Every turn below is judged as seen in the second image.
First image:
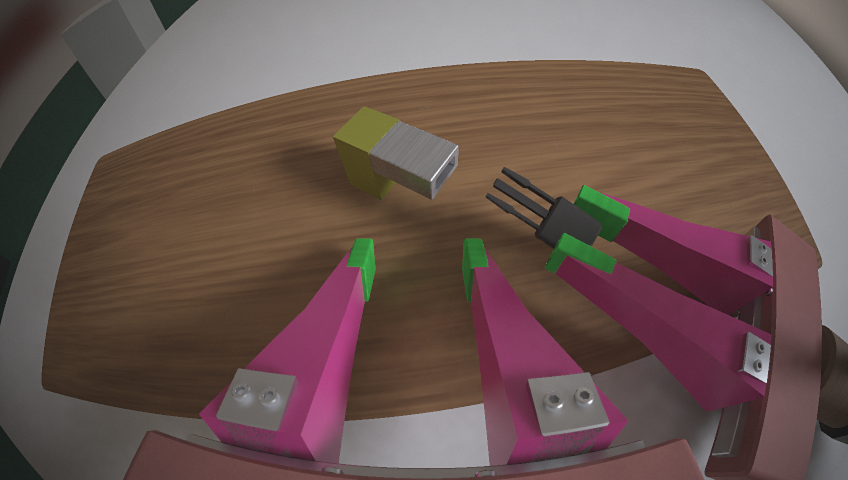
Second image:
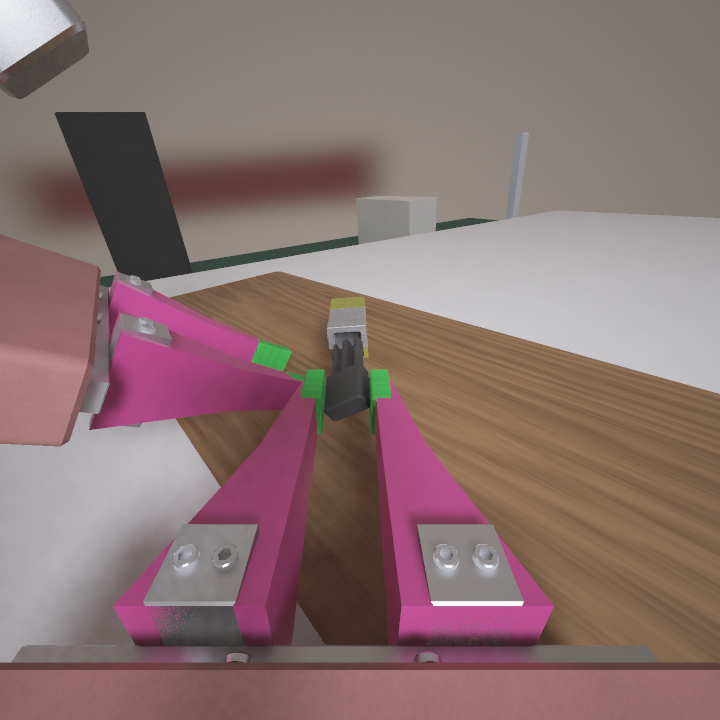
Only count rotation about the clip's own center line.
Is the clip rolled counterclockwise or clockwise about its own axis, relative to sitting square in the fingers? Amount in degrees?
Counterclockwise, 31°
